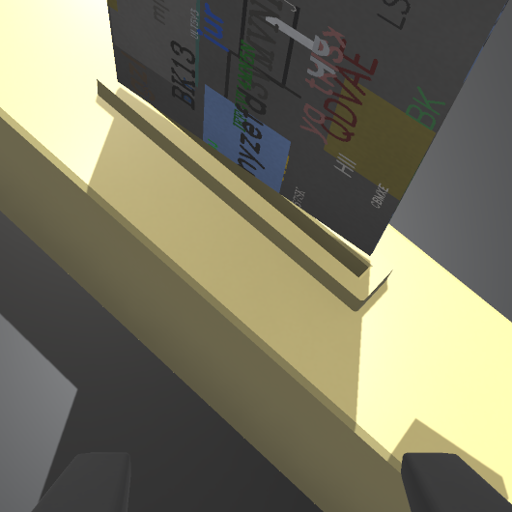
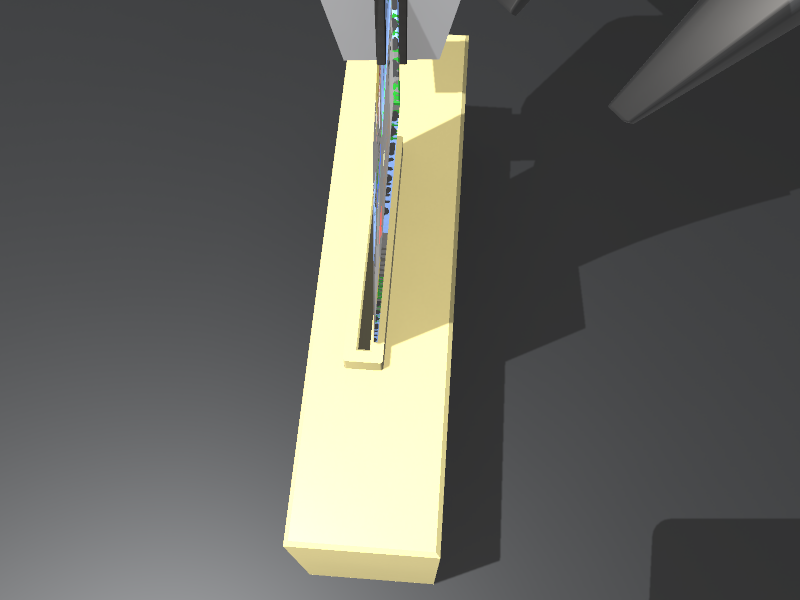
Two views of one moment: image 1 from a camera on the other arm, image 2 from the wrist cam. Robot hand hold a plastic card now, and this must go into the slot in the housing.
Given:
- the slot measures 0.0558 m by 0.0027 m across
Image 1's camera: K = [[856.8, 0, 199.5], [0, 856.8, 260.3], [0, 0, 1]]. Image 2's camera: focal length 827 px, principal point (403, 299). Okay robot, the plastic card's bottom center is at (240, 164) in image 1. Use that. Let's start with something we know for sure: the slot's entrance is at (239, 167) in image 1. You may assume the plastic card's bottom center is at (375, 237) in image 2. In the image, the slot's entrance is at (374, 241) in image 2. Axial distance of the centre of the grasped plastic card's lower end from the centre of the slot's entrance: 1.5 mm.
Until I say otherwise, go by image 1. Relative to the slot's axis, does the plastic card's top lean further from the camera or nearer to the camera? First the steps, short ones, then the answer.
If it were straight, the plastic card would be seen about 32° from end-on
It's seen about 28° from end-on
Its top leans 32 - 28 = 4° nearer to the camera, so its bottom points further from the camera
Answer: Nearer

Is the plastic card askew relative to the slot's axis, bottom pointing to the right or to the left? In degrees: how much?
Right, 2°

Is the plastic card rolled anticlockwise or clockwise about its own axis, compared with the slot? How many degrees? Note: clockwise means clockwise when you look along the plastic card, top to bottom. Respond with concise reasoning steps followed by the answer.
Across its bottom, its midline runs from (125, 84) to (364, 249)
Matched to the slot, that would run from (134, 75) to (355, 260)
So it's rolled about 5° anticlockwise
Answer: Anticlockwise, 5°

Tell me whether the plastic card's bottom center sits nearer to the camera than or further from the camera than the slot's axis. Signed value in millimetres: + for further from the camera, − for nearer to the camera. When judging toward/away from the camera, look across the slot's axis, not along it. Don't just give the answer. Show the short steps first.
Image 1: bottom at (240, 164), slot at (239, 167)
Image 2: bottom at (375, 237), slot at (374, 241)
Let g be the gap along the axis, d the offset away from image 1's camera, and s the offset to the right in image 1
s ≈ 0.0 mm
In image 1 it looks 0.7 mm out along the axis: 0.52 g + 0.85 d = 0.7
In image 2 it looks 0.8 mm out along the axis: 0.48 g - 0.35 d + 0.8 s = 0.8
Solving: g = 1.6 mm, d = -0.1 mm
Answer: -0.1
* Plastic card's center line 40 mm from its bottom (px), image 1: (258, 16)
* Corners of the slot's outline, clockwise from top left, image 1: (120, 77), (130, 69), (369, 266), (359, 276)
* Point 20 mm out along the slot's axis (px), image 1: (252, 100)
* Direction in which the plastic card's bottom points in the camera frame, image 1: [-0.02, 0.37, 0.93]
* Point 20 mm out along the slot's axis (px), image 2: (371, 197)
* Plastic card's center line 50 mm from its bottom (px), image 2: (383, 107)
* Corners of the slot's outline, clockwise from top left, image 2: (379, 145), (389, 145), (369, 349), (357, 348)
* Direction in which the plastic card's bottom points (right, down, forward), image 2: [-0.06, 0.42, 0.91]
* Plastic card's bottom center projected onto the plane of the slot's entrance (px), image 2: (375, 240)
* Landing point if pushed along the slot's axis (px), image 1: (239, 168)
